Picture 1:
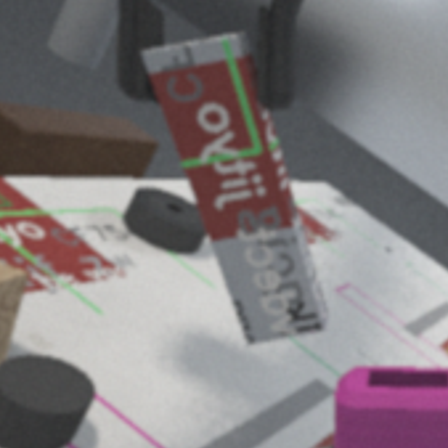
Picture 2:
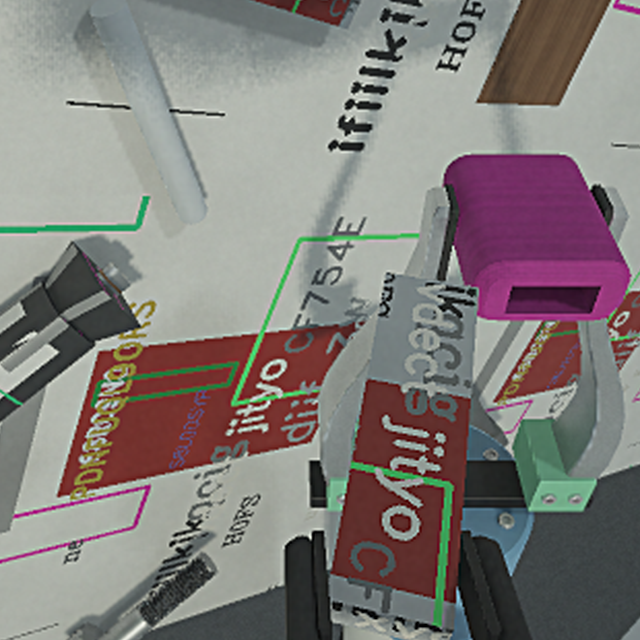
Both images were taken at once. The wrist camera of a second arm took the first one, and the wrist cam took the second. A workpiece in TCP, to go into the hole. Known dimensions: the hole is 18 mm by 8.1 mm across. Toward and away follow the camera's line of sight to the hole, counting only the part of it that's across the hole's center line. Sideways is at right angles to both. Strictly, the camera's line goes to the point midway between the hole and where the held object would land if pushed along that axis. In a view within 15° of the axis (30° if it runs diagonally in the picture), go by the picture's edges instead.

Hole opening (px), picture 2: [552, 299]
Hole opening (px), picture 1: [409, 379]
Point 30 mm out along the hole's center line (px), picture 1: [414, 248]
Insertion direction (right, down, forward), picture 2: [0.00, -0.64, 0.77]
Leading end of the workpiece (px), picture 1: [289, 330]
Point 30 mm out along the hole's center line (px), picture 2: [598, 421]
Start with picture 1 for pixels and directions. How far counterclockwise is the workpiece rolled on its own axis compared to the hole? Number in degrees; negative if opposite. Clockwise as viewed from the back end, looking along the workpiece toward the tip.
0.0
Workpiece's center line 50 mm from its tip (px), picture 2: [397, 542]
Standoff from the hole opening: 6.8 mm
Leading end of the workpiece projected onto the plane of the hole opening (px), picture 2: [424, 267]
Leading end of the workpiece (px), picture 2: [429, 292]
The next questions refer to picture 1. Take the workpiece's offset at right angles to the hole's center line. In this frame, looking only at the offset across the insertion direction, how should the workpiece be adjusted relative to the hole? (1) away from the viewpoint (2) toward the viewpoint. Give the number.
2
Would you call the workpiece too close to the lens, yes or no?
No
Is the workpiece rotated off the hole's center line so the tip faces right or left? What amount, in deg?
Right, 13.9°
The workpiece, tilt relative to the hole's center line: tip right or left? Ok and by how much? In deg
Right, 13.9°
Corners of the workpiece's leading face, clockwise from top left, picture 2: [386, 271], [479, 287], [472, 312], [382, 296]
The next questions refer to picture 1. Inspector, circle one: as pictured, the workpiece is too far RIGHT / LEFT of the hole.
Left
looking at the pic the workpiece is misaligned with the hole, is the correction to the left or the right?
to the right
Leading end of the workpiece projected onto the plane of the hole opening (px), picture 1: [290, 357]
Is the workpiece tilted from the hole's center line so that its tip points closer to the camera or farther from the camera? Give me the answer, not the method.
Farther
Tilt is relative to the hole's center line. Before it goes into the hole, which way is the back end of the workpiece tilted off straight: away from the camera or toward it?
The back end is tilted 3.4° toward the camera.
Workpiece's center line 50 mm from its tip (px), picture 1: [216, 107]
